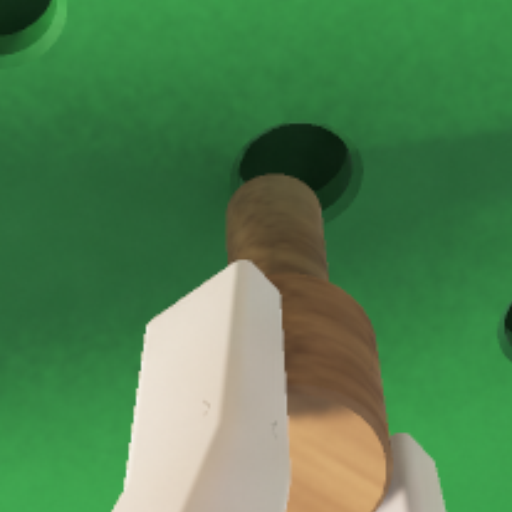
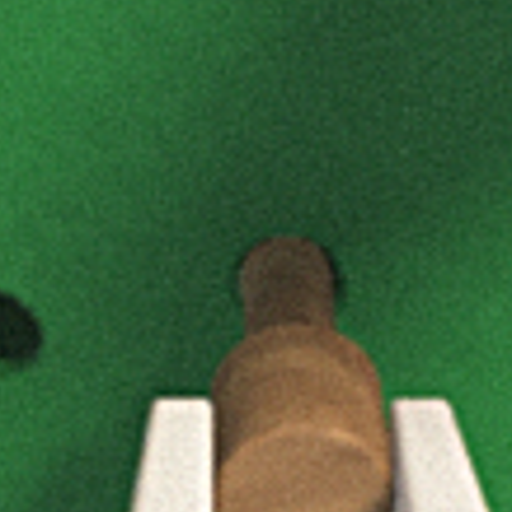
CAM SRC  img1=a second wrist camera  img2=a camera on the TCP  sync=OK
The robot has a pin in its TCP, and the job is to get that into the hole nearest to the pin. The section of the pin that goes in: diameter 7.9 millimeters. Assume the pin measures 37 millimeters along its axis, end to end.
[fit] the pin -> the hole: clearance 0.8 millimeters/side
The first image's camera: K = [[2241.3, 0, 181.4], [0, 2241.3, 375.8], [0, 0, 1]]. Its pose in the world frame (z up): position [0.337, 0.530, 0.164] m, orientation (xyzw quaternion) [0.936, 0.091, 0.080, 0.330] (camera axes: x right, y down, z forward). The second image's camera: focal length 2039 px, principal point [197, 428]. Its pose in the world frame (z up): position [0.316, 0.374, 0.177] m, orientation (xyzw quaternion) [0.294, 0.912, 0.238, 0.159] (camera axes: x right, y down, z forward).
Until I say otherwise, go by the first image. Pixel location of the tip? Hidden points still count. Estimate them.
[273, 216]

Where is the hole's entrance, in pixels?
[296, 177]

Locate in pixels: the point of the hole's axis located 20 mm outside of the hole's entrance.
[330, 326]

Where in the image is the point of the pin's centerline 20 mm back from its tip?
[283, 345]

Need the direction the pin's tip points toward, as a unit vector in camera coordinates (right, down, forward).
[0.00, -0.54, 0.84]

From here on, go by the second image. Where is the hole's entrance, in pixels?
[288, 286]

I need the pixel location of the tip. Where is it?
[286, 275]

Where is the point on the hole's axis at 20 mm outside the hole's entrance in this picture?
[261, 398]

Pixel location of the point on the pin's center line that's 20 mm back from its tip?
[295, 390]

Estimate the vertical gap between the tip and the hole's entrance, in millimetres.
3.0

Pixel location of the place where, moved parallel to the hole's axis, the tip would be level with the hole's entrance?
[289, 260]

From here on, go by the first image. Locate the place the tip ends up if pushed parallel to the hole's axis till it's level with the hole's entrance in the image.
[269, 195]

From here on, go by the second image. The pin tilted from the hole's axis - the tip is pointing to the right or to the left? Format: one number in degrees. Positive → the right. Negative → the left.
-9

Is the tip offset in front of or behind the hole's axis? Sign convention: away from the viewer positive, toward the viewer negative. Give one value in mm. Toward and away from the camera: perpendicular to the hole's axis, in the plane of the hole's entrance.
-2.8

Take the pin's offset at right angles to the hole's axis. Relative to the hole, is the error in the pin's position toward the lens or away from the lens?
Toward the lens
